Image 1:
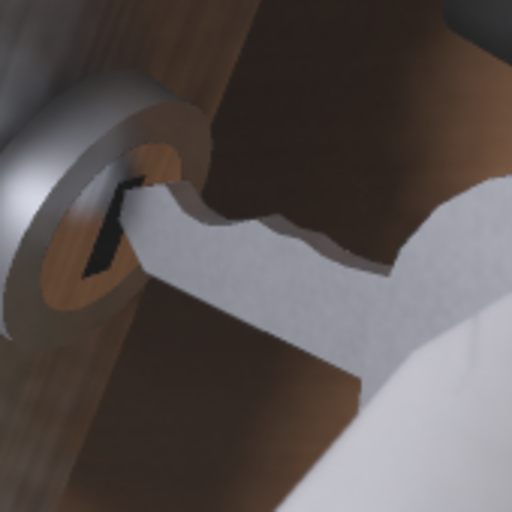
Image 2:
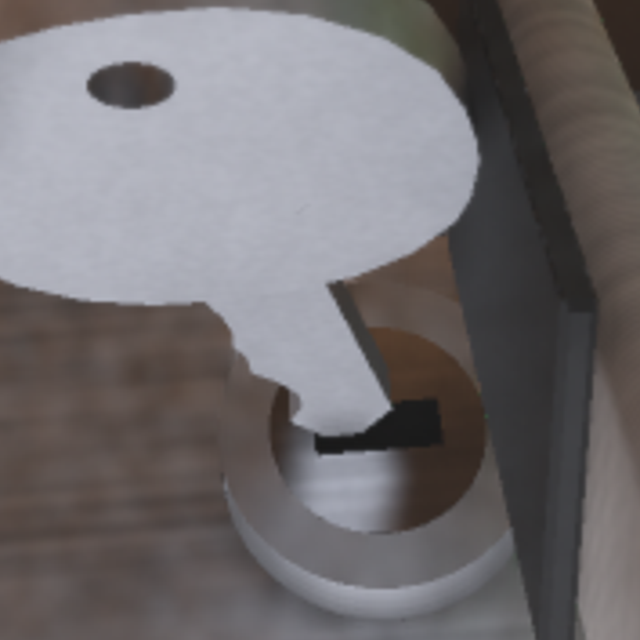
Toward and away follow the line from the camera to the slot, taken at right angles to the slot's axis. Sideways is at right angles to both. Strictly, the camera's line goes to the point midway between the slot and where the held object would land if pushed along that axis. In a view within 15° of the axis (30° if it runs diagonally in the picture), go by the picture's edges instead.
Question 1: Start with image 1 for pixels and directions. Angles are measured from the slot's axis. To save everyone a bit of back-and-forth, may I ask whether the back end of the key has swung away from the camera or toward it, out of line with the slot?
Toward

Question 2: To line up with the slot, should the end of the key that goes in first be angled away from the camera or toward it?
toward

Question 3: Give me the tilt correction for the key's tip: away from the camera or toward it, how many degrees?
Toward the camera, 9°

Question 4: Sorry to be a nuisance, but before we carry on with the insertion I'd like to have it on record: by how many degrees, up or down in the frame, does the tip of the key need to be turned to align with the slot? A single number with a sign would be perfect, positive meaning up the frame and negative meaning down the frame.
+7°

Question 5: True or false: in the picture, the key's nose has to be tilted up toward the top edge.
True

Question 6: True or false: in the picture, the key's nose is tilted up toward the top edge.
False

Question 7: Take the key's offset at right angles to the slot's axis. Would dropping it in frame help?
Yes

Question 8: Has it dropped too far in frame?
No

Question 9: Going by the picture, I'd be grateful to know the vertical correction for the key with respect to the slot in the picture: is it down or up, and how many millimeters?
Down, 2 mm
